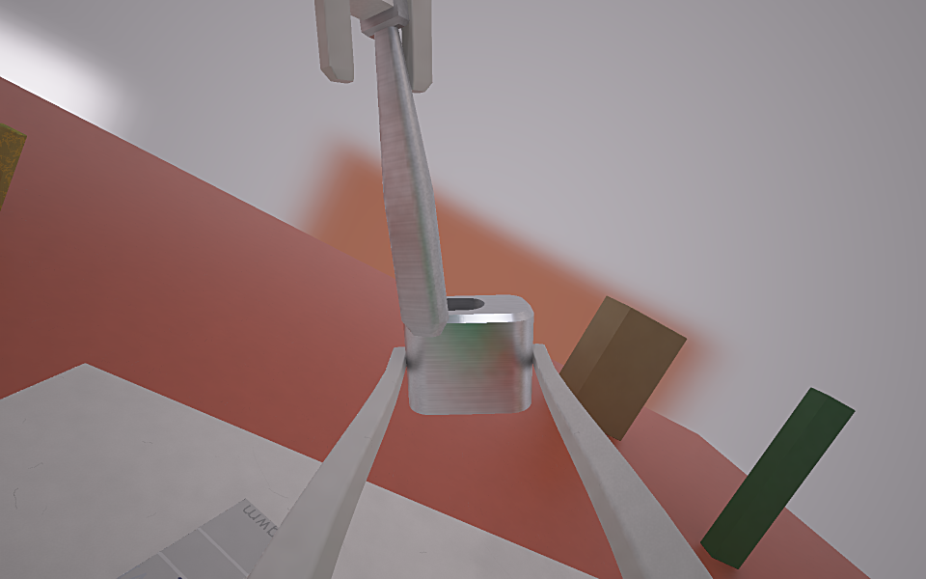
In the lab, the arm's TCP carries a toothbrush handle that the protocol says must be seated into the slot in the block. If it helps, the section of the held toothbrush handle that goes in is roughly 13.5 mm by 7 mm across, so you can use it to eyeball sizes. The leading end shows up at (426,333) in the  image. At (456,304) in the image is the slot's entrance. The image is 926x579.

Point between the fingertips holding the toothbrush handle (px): (380,86)
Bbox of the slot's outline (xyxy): [427, 298, 484, 310]
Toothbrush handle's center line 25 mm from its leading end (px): (414,237)
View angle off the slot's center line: 72°
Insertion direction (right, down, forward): [0.03, 0.96, 0.28]
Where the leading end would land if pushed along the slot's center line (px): (427,349)

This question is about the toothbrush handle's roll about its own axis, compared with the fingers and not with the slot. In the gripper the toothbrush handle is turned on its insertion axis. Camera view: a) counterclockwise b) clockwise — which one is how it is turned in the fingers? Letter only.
a

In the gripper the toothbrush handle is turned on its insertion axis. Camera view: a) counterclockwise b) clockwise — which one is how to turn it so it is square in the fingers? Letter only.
b

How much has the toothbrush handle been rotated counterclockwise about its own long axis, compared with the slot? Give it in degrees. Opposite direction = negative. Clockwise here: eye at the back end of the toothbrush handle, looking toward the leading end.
-31

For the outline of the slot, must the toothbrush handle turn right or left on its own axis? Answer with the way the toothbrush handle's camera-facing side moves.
Right

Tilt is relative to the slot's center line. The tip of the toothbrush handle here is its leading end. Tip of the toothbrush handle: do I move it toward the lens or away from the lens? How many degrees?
Away from the lens, 4°

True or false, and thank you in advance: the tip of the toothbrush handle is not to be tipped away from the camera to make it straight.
False

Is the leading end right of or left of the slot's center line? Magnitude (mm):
9.2 mm left

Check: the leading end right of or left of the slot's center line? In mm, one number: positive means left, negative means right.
9.2

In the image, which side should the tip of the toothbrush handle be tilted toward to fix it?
Left

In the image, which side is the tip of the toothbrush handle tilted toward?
Right

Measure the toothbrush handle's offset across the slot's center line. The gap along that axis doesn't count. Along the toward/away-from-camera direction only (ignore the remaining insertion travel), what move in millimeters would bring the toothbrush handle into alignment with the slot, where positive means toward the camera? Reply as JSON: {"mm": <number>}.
{"mm": -36.8}
